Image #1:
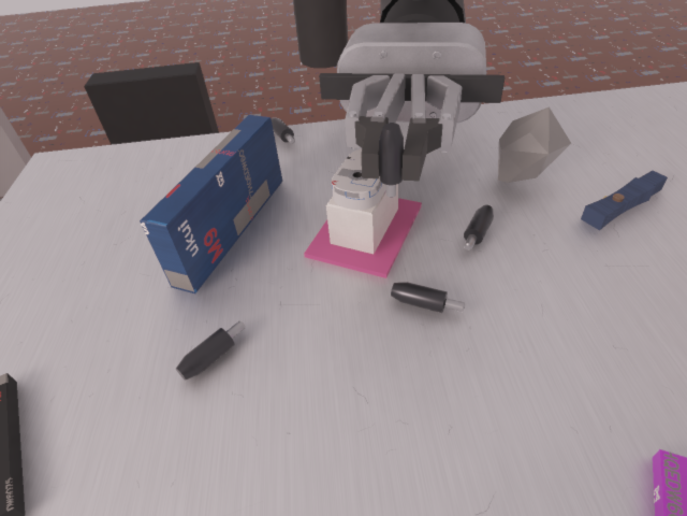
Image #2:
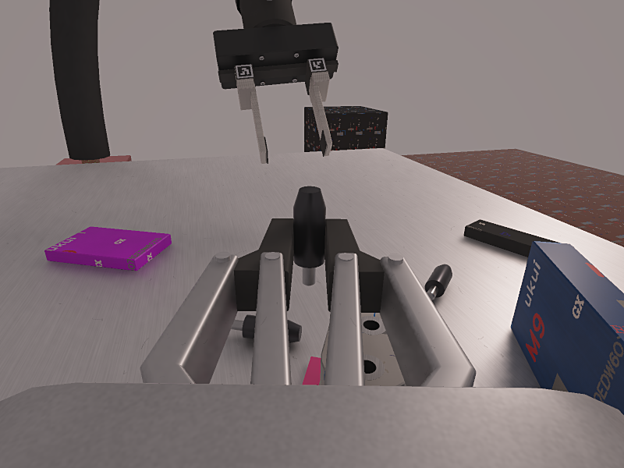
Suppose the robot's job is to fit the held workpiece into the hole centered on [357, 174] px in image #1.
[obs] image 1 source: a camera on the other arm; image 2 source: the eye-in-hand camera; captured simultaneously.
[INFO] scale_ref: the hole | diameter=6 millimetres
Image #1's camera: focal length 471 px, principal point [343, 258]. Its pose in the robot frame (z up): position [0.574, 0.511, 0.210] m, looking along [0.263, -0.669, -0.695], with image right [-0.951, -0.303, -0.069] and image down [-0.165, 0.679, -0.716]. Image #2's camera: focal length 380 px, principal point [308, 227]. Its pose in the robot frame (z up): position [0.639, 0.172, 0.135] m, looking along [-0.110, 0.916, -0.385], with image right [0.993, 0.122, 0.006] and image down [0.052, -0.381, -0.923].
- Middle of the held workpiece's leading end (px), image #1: [391, 195]
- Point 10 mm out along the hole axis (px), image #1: [356, 160]
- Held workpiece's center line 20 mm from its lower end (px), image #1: [391, 163]
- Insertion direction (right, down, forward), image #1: [0.07, 0.72, 0.70]
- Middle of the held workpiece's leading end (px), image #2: [308, 283]
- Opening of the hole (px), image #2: [371, 325]
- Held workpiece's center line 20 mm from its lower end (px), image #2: [309, 240]
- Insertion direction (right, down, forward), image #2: [-0.01, 0.92, 0.38]
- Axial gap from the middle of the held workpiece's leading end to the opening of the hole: 3.5 mm
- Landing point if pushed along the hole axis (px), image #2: [308, 290]
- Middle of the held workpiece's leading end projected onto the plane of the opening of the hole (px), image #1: [391, 200]

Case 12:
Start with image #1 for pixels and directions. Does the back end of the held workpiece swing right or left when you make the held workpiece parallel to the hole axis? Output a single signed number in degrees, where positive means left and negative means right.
0

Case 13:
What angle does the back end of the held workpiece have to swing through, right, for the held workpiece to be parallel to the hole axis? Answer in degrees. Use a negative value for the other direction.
0

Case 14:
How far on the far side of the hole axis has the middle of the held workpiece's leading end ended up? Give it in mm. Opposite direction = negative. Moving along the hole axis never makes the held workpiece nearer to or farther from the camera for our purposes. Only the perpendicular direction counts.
-26.3
